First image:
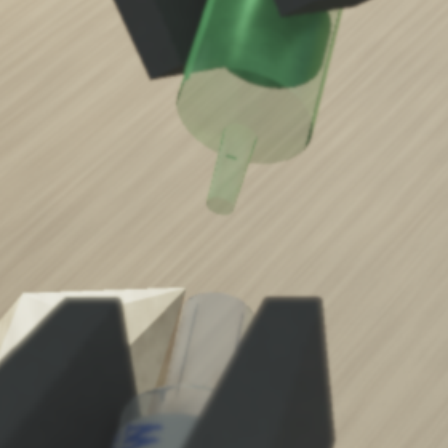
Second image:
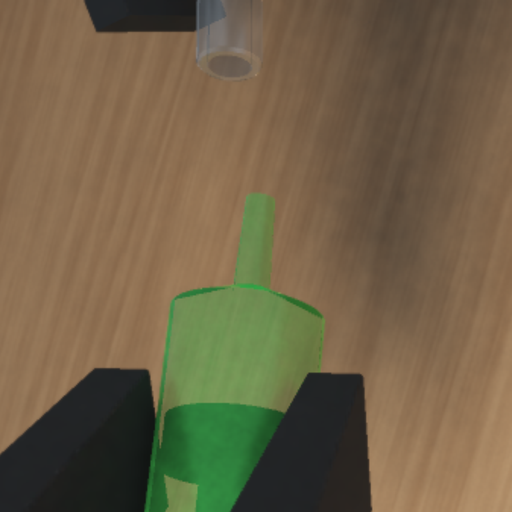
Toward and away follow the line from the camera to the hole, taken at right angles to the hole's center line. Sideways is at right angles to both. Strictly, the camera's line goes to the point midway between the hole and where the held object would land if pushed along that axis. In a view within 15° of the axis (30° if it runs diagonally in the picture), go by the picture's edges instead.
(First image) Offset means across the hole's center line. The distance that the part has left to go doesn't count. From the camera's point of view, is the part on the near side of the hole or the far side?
The far side.

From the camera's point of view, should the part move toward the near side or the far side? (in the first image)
Toward the near side.

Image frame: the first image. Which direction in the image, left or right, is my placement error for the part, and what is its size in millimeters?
Left, 2.5 mm

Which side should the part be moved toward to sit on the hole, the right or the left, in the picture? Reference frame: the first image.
right

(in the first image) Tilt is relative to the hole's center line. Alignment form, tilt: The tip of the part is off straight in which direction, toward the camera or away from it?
The tip is off straight by 4.6° away from the camera.

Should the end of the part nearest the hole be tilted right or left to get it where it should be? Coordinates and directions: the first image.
right

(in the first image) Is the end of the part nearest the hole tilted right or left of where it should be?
left

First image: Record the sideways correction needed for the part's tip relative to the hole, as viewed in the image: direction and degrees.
Right, 2.4°
